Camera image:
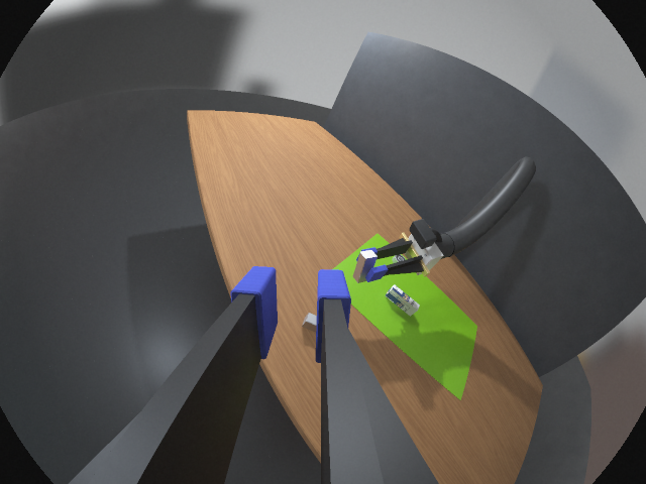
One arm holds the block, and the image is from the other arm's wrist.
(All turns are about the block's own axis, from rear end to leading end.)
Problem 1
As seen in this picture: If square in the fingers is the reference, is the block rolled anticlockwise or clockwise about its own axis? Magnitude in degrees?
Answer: 16 deg anticlockwise

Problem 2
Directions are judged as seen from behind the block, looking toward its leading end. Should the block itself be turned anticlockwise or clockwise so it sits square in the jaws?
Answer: anticlockwise

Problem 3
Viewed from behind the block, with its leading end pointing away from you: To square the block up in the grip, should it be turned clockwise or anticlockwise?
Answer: anticlockwise
